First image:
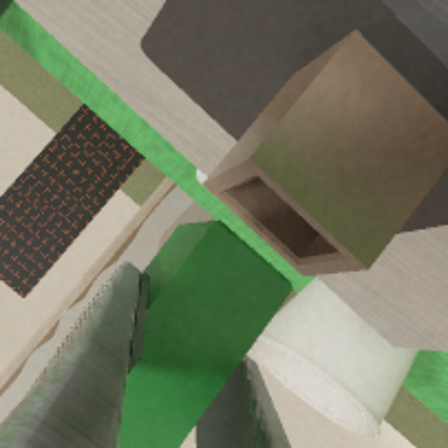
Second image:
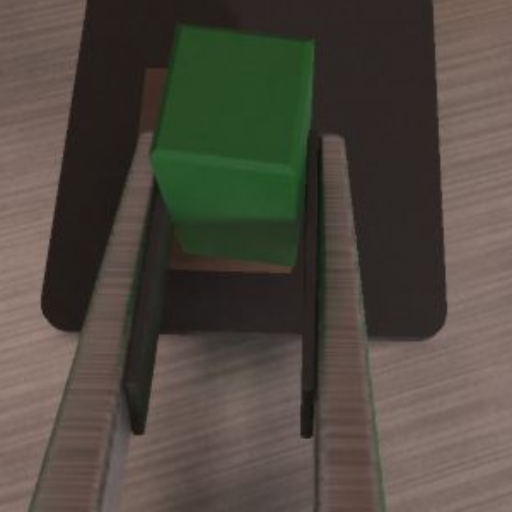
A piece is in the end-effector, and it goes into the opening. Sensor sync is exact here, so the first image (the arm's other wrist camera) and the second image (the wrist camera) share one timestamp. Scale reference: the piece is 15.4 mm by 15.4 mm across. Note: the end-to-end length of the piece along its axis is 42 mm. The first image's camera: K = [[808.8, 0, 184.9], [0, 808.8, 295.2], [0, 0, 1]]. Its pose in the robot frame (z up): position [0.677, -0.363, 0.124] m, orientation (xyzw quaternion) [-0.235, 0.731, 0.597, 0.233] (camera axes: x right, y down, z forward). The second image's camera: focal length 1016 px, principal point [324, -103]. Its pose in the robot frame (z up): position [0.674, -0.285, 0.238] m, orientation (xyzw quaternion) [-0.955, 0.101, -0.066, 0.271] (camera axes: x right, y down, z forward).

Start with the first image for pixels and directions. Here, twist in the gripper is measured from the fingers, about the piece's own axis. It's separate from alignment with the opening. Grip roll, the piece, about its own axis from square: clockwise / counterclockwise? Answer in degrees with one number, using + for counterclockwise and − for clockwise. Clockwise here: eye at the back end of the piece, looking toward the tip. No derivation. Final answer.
-6
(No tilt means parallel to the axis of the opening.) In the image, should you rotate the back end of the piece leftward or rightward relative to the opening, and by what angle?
Leftward, 2°
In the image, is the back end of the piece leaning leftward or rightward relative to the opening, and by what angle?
Rightward, 2°
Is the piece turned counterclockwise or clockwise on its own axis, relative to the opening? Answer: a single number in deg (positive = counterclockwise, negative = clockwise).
-6
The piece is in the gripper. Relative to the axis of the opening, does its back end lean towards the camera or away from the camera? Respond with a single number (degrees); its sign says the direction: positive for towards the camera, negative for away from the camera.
-1
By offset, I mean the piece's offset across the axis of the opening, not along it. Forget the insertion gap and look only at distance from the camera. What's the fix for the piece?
Move it away from the camera.
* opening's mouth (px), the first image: [279, 223]
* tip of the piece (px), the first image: [237, 251]
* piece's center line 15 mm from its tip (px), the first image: [177, 331]
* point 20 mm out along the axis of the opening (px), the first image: [205, 315]
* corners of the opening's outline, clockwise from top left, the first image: [223, 195], [258, 179], [340, 255], [296, 262]
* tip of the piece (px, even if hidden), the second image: [248, 205]
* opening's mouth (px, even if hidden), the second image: [219, 147]
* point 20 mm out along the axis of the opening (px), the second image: [216, 101]
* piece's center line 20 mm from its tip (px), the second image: [242, 160]
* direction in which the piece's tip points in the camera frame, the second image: [-0.03, 0.54, 0.84]
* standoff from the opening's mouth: 11.7 mm
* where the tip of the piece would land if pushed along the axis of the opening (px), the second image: [247, 226]
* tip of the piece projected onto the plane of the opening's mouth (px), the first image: [283, 193]
